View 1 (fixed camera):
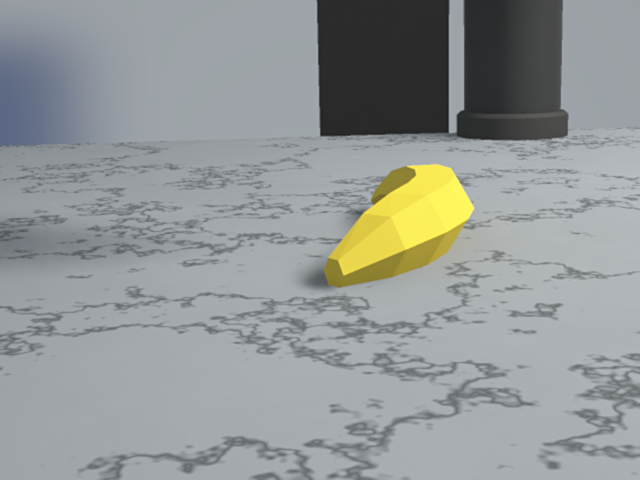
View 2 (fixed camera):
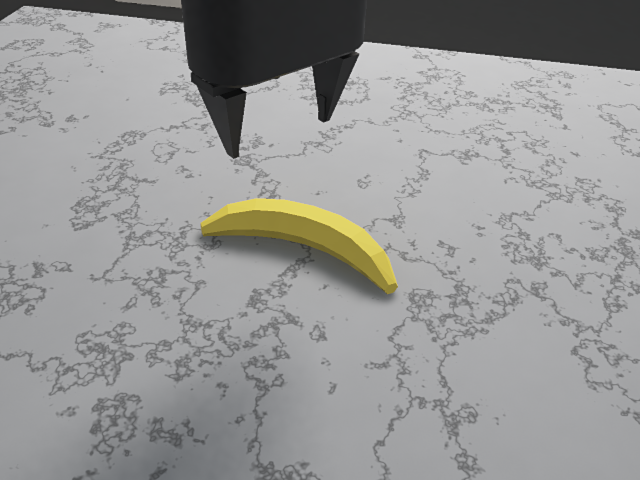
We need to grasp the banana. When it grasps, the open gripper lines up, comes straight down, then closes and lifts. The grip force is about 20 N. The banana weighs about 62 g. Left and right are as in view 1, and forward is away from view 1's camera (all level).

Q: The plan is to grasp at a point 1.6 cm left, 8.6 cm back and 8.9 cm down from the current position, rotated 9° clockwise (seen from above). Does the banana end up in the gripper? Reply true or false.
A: false
